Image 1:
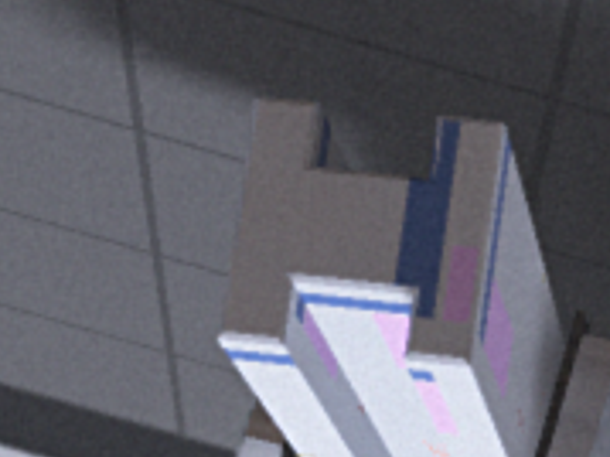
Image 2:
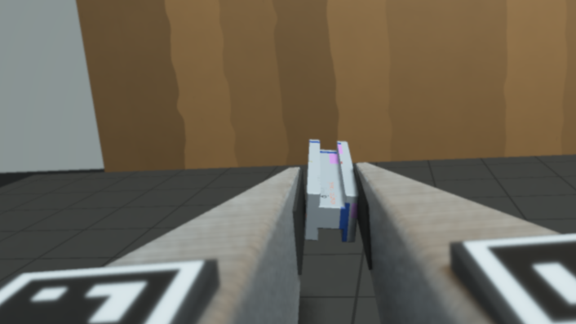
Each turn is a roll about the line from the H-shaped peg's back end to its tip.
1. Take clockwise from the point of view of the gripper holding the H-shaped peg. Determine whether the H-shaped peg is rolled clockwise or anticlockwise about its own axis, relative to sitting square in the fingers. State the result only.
Clockwise
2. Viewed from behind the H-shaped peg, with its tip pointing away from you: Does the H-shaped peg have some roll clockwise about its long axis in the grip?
Yes
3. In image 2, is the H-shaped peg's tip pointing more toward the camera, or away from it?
Away
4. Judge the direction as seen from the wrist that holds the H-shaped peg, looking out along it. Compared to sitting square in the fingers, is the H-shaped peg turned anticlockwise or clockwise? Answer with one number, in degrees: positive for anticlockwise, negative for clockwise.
-8
